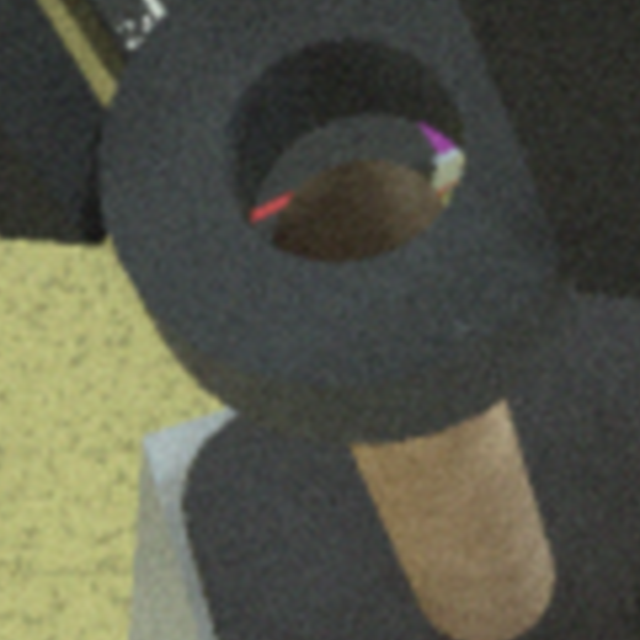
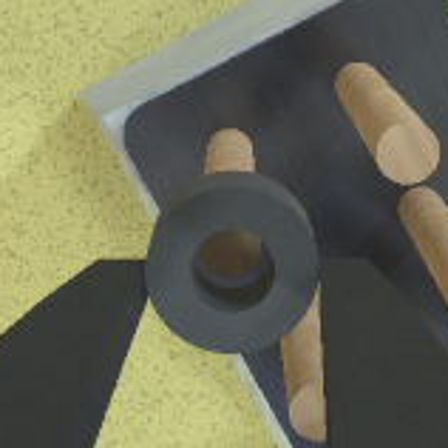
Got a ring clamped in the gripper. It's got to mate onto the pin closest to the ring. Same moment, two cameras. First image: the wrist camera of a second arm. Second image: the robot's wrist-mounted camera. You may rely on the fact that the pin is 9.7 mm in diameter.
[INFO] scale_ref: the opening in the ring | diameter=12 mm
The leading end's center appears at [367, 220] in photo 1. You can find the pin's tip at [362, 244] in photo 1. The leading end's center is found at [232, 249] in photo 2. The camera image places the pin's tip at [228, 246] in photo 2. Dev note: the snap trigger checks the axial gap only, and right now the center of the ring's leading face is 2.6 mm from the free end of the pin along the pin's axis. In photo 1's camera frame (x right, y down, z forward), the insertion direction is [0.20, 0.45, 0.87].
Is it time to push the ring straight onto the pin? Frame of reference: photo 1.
Yes. It's lined up and straight, so slide it straight on.
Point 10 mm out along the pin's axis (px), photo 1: [333, 167]
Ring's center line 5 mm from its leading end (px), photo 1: [353, 182]
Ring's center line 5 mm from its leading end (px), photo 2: [232, 261]
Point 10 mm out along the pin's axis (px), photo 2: [228, 269]
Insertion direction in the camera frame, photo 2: [-0.07, -0.16, 0.99]
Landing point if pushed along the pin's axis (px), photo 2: [232, 243]
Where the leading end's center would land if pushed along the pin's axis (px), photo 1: [374, 239]
